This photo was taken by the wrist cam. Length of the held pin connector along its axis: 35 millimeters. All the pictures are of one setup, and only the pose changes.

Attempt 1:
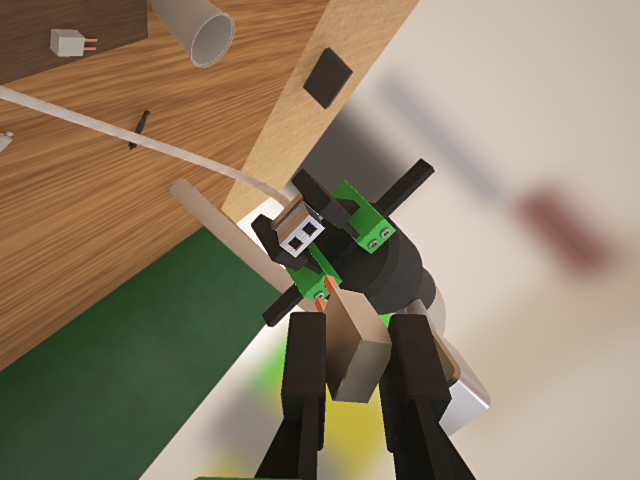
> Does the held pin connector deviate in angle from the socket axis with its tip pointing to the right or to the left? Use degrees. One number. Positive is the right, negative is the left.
-4
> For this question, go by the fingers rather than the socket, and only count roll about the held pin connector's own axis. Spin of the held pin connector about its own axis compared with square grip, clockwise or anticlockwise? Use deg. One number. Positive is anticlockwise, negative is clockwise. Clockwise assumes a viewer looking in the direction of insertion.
-20
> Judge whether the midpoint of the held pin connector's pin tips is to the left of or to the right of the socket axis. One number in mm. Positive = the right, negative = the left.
0.5
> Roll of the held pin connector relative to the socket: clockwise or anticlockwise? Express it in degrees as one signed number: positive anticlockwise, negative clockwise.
24
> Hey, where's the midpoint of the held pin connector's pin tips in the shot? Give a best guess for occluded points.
(323, 290)
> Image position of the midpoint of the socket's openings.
(302, 236)
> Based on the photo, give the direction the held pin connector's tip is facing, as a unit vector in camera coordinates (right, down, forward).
[-0.24, -0.38, 0.90]

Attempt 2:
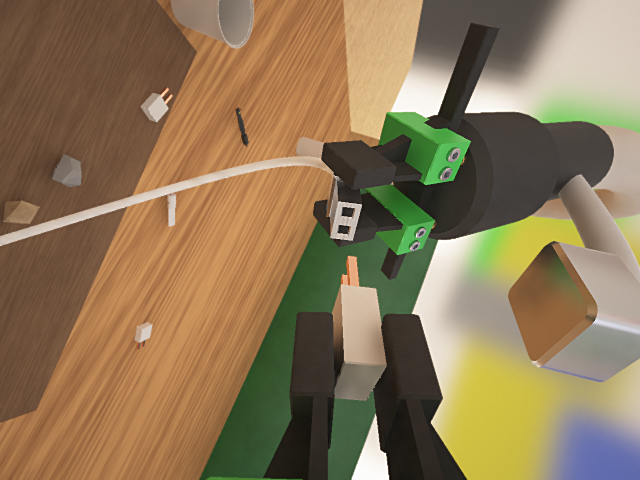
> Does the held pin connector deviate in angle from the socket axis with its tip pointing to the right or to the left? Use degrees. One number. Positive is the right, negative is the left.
0
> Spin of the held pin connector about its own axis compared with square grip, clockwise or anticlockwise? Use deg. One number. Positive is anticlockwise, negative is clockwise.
-8
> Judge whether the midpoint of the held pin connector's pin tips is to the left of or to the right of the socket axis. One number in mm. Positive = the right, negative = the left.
-0.3
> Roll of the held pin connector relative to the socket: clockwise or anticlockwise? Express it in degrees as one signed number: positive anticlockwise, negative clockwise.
-1
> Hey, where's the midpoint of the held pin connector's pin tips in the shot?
(348, 268)
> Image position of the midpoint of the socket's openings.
(345, 221)
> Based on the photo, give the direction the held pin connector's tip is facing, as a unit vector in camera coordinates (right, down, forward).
[0.02, -0.66, 0.75]

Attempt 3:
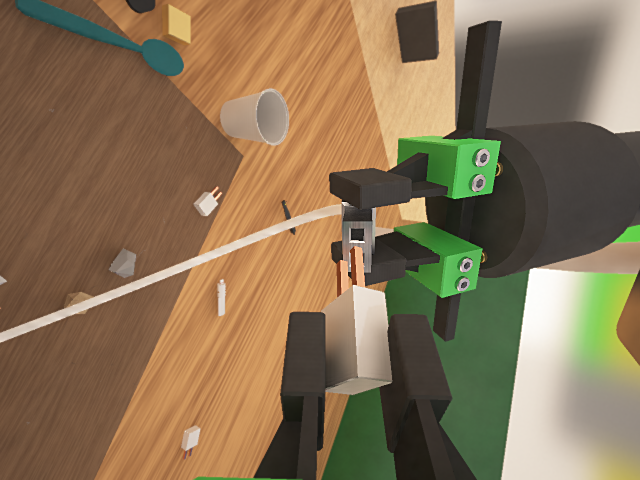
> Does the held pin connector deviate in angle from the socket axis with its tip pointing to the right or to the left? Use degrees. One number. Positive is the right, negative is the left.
-7
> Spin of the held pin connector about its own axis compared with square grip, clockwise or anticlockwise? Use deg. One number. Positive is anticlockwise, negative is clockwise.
-25
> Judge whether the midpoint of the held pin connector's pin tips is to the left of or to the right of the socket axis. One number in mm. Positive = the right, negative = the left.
-2.2
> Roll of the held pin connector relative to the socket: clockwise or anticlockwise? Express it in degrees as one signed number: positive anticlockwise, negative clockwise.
-31
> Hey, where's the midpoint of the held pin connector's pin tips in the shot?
(348, 256)
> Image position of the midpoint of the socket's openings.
(357, 247)
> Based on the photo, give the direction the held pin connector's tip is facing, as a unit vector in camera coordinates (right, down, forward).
[0.02, -0.82, 0.58]

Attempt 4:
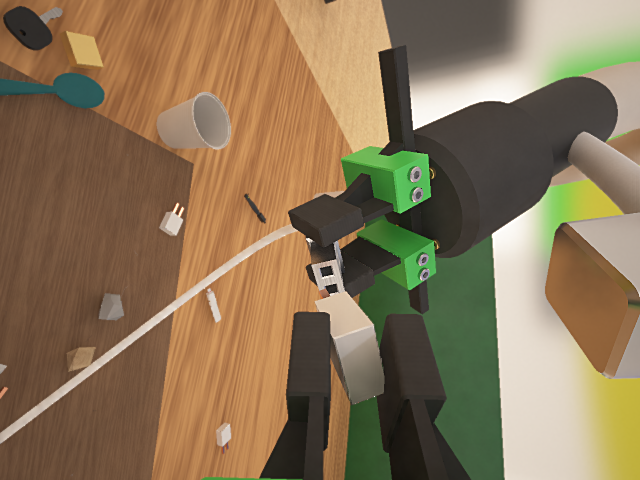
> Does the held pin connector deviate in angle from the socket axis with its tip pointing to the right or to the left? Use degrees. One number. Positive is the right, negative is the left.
-11
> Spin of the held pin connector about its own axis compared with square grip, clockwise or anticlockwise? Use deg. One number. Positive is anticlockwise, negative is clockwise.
16
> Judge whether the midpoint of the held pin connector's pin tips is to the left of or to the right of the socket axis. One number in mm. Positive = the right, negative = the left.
-1.9
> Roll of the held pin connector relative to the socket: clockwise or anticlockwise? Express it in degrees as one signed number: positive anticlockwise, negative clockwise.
-1
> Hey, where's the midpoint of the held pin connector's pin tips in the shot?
(326, 304)
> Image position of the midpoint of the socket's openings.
(329, 281)
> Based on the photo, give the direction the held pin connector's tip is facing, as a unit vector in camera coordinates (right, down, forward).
[-0.19, -0.19, 0.96]

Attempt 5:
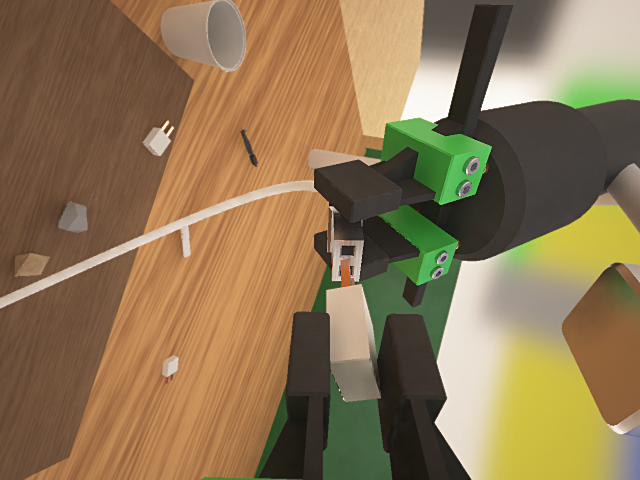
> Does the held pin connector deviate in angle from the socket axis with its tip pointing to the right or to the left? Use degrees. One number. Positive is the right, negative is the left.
0
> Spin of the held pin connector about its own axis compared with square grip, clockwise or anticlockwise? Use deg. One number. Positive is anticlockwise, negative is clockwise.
16
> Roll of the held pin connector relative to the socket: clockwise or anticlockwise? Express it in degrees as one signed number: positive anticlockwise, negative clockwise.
16
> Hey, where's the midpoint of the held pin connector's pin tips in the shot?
(347, 272)
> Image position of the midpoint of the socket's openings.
(347, 261)
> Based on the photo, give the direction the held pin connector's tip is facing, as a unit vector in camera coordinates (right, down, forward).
[0.02, -0.61, 0.79]
